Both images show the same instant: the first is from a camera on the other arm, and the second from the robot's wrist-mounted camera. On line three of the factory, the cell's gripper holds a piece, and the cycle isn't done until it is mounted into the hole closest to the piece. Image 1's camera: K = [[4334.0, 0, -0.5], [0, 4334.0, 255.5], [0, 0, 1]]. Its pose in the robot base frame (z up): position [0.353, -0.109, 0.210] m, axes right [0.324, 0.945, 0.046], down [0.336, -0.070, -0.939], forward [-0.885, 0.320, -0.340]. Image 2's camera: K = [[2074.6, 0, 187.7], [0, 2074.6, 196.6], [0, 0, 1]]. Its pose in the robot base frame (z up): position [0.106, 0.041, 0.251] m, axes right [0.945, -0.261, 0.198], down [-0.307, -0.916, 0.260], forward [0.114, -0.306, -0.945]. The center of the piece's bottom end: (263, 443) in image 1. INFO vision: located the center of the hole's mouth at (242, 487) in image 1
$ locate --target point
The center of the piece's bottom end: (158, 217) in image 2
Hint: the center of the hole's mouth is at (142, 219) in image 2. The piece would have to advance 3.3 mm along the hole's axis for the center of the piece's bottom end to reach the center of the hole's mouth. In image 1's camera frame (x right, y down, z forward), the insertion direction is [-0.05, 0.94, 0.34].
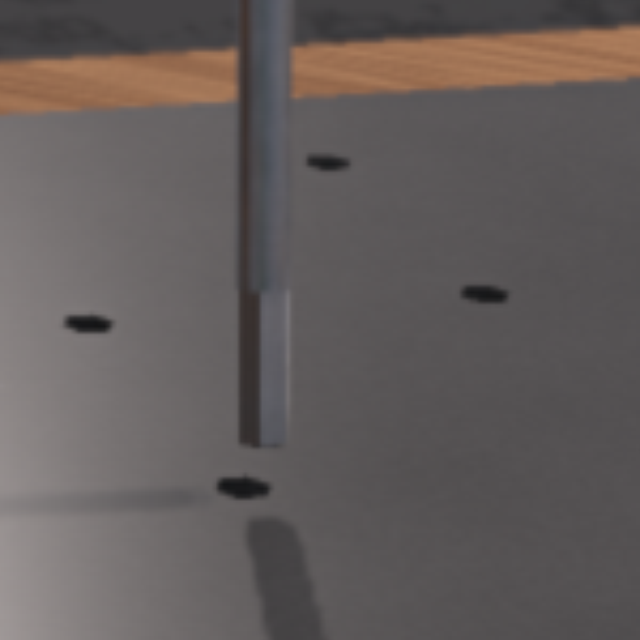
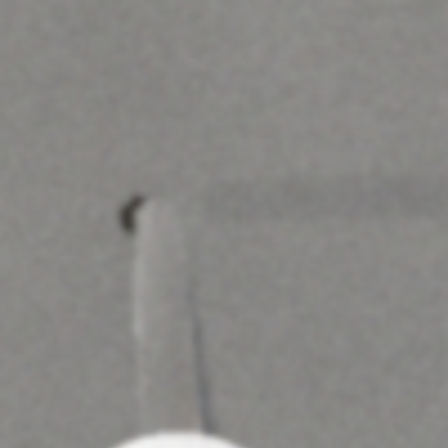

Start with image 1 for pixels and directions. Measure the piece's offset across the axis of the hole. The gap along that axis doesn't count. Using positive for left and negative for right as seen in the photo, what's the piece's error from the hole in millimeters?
-1.1 mm
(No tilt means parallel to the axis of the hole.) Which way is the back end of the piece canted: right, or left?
It's canted left.
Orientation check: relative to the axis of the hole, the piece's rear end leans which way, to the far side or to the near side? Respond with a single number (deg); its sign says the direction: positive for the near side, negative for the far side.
-9
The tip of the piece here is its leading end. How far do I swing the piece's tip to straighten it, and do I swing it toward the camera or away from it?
9°, away from the camera
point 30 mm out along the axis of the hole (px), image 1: (274, 36)
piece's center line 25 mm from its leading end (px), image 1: (264, 50)
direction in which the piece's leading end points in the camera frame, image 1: [0.01, 0.98, 0.18]
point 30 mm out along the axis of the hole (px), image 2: (229, 350)
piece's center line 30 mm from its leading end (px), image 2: (167, 375)
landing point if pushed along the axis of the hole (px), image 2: (150, 205)
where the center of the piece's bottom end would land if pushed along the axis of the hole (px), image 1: (259, 491)
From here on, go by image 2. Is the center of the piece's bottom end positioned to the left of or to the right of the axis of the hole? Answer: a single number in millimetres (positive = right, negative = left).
0.6
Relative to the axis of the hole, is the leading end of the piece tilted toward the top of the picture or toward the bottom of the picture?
up
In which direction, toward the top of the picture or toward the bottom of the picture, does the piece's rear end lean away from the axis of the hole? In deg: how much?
down, 2°
